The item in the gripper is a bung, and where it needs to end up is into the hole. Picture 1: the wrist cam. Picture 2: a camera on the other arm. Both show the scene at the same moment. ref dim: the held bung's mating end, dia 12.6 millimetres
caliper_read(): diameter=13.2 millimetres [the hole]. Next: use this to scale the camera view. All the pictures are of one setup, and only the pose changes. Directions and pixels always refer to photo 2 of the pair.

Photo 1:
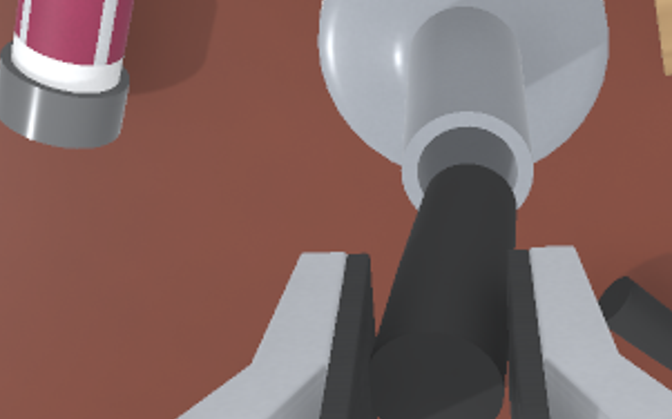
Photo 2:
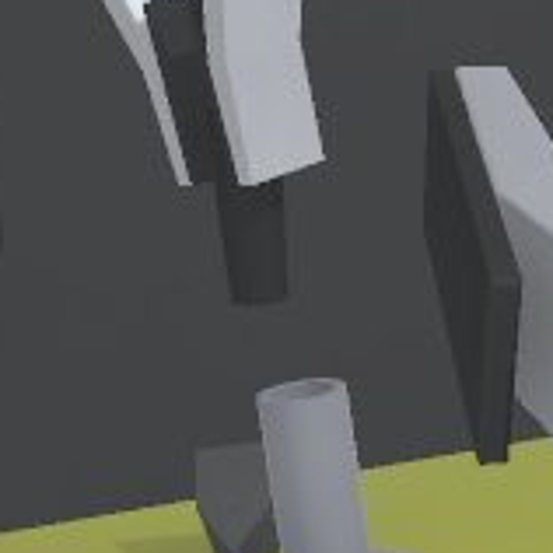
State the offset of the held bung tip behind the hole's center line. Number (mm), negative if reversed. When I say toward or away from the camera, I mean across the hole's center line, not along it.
-2.8
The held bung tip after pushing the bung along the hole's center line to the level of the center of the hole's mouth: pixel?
(275, 398)
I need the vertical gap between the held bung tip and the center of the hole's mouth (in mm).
19.5

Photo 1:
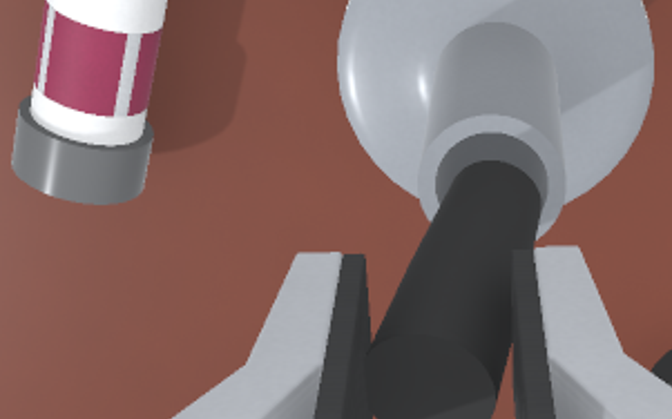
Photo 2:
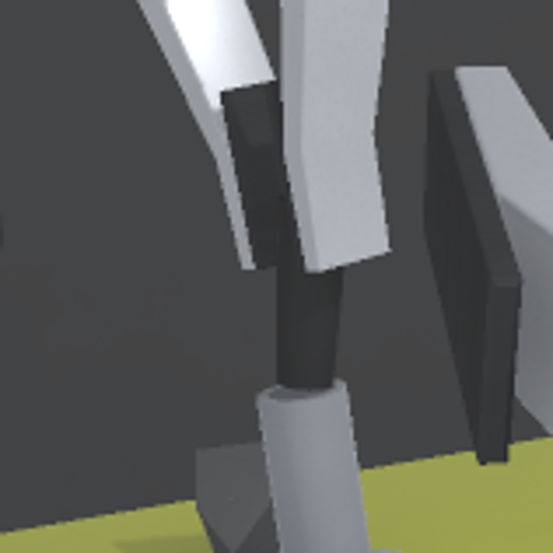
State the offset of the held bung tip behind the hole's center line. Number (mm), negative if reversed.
1.1
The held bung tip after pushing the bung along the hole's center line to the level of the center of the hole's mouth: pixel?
(306, 388)
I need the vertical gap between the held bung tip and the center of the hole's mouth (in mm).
1.3

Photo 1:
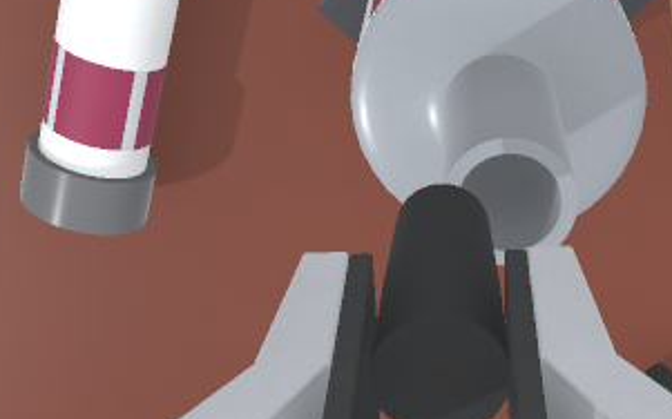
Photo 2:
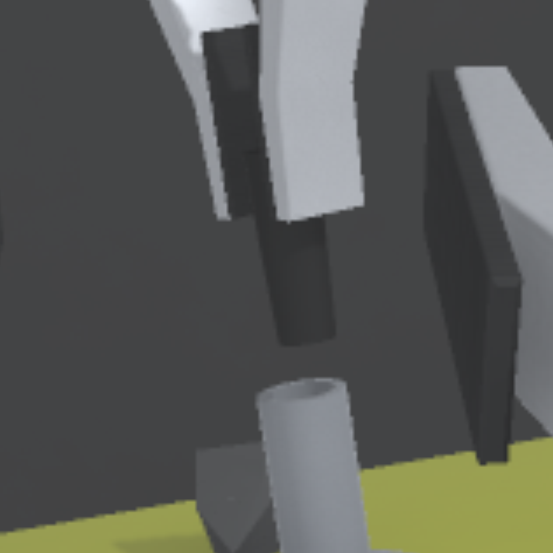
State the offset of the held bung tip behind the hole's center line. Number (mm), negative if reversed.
-8.1
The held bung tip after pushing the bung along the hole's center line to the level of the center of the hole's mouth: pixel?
(316, 398)
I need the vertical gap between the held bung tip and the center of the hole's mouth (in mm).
11.4

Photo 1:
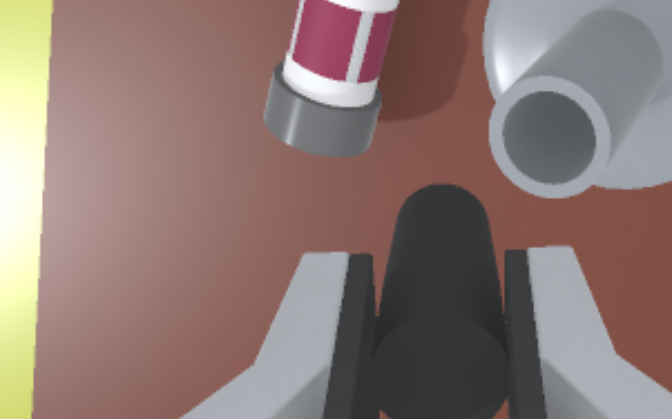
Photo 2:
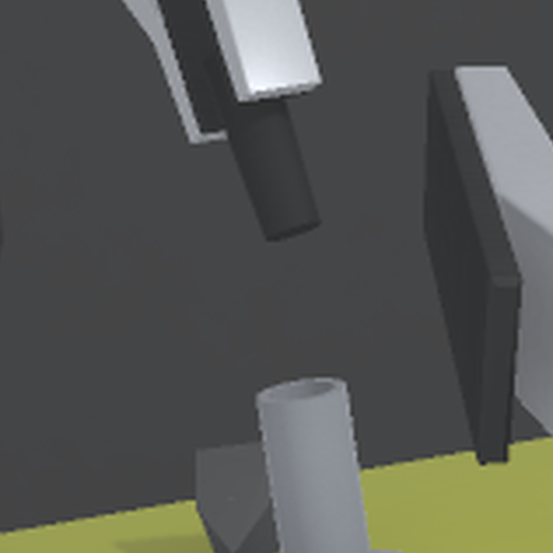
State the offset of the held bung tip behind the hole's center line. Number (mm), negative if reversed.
-3.4
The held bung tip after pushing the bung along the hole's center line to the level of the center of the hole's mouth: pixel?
(317, 392)
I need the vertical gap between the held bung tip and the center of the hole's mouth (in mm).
31.0

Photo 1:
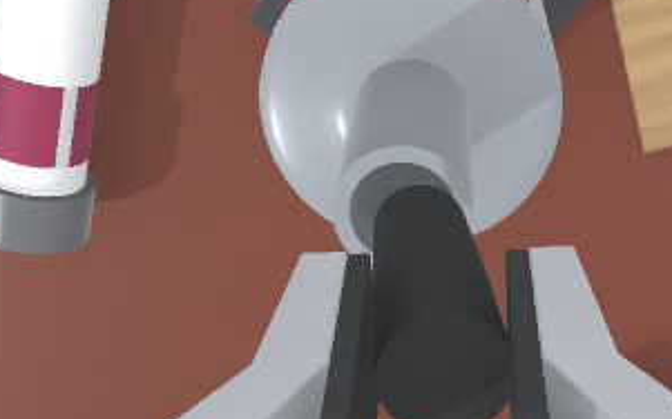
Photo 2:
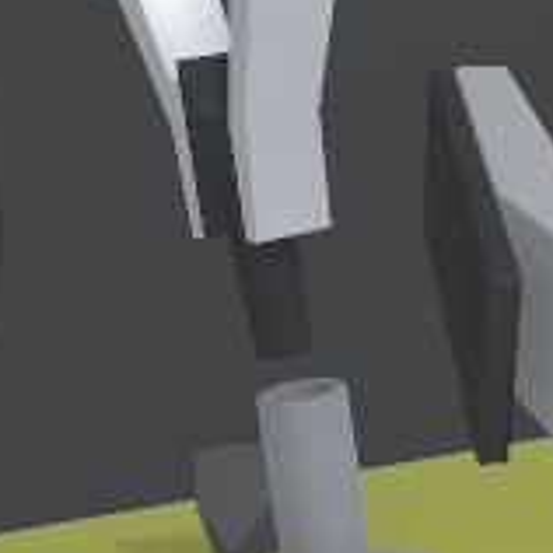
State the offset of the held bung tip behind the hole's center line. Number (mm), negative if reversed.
1.5
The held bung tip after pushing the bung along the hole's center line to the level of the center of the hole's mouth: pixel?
(291, 390)
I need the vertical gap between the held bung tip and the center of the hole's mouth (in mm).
7.2

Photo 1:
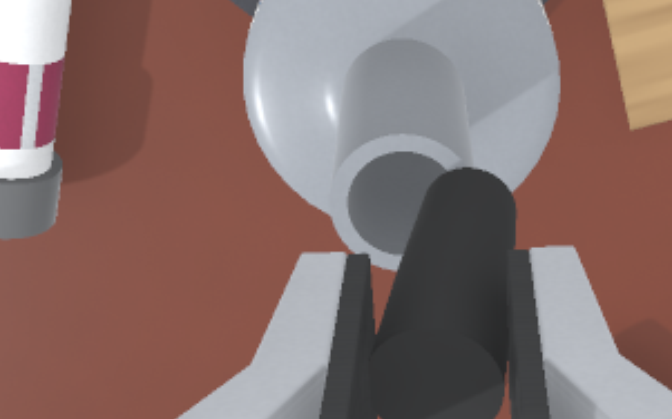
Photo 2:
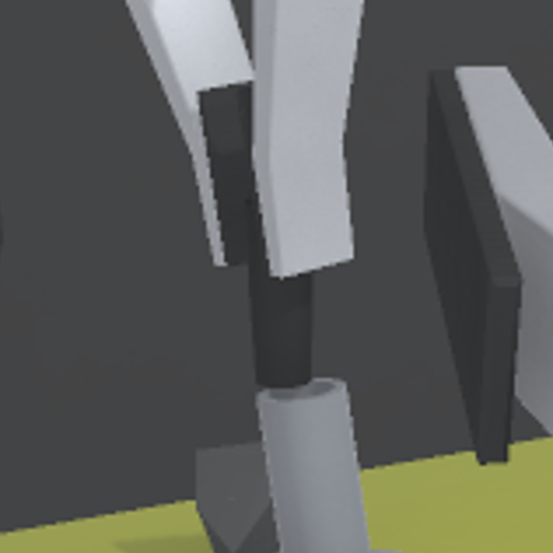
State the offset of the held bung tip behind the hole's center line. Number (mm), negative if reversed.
7.0
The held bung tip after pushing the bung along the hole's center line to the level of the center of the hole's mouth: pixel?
(284, 384)
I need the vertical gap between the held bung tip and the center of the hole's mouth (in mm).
1.0
